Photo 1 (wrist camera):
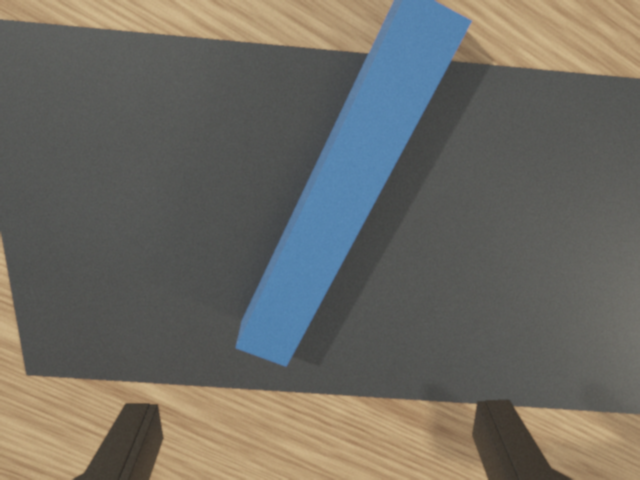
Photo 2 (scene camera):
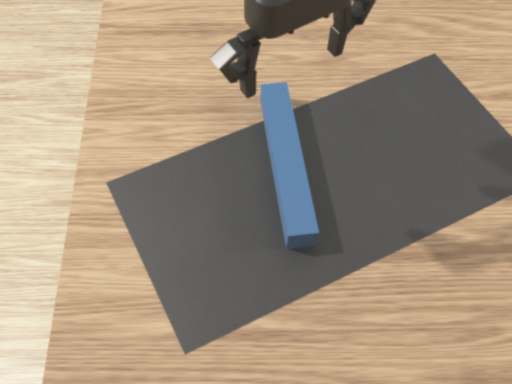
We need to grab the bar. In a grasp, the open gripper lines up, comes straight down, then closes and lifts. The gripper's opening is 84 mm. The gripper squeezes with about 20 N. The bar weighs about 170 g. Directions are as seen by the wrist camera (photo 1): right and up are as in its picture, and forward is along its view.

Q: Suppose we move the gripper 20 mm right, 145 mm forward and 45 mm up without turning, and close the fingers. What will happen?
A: A finger hits the bar on the way in.
